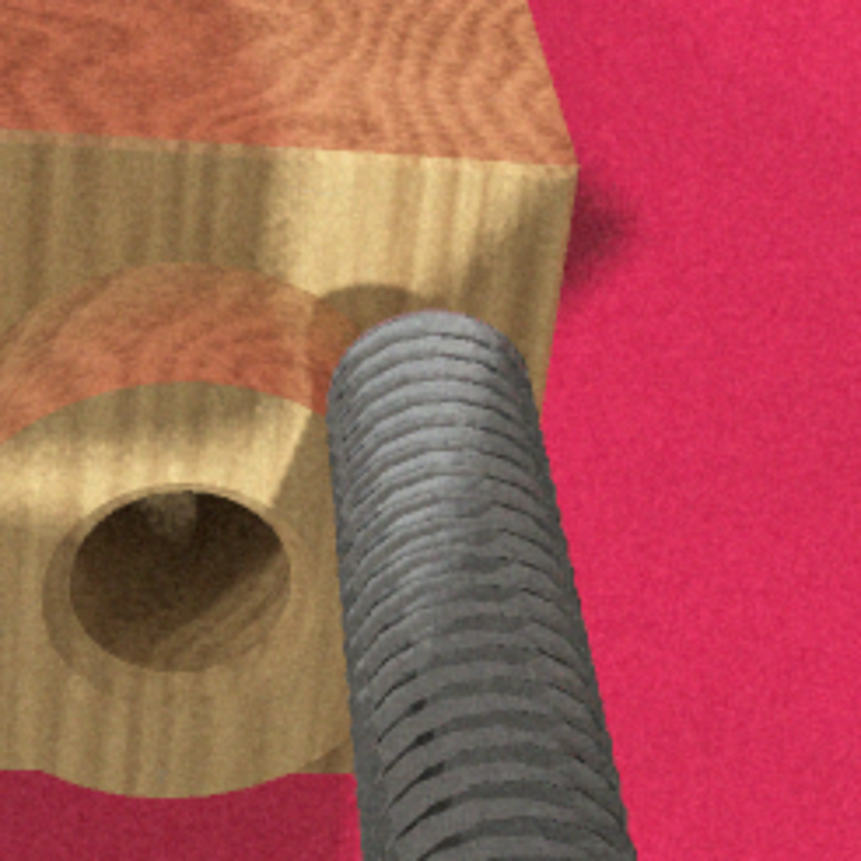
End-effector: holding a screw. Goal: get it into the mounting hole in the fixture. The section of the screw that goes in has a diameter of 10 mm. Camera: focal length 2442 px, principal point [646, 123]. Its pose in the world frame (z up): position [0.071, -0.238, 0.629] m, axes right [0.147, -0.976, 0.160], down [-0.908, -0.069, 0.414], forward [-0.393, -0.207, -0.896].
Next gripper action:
Shift the screw 12.4 mm to the left and 10.7 mm further from the camera. Then push it straight in.
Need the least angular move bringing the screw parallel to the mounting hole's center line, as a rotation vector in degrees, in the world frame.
[0, 1, 0]
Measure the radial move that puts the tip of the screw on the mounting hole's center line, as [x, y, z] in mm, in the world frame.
[-12.4, 10.8, 0.0]
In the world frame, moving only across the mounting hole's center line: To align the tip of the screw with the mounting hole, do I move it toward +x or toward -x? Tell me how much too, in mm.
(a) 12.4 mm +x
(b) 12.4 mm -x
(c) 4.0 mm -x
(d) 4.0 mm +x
b
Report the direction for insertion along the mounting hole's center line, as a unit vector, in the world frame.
[0.00, 0.00, -1.00]
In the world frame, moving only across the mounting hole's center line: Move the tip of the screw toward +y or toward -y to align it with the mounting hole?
+y
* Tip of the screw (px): [428, 393]
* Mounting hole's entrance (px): [180, 598]
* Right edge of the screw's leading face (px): [527, 385]
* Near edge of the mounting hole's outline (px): [172, 505]
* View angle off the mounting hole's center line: 35°
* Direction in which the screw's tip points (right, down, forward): [-0.16, -0.43, 0.89]
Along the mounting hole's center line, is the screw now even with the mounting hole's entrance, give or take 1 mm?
Yes
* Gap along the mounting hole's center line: 0.2 mm
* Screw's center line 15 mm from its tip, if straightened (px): [456, 574]
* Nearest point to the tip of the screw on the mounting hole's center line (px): [180, 601]
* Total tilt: 1°
